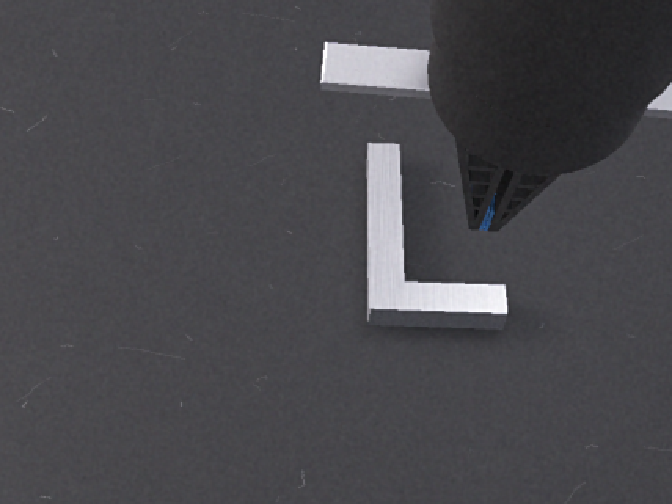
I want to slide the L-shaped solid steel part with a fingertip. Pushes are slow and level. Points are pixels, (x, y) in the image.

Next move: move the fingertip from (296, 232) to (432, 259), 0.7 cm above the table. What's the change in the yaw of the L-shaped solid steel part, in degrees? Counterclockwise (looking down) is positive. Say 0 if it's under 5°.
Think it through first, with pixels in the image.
In the image, it goes mostly right.
The center of mass is at (405, 252).
The push's line passes through the center of mass.
Pushing right, through the center of mass, slides it with almost no turn.
Answer: 0
